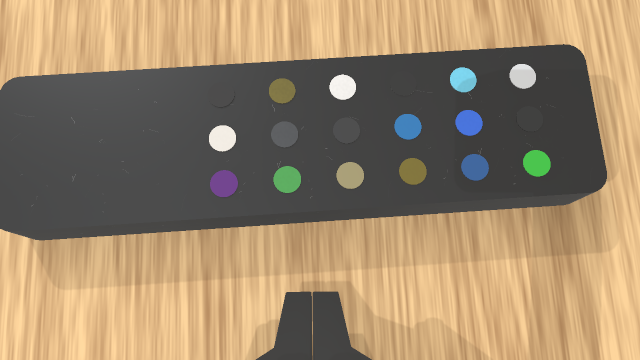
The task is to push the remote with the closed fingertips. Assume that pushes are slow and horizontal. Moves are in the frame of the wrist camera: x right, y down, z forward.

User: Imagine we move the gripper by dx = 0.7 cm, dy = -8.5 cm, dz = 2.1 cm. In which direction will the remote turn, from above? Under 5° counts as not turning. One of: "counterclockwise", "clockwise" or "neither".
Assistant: counterclockwise
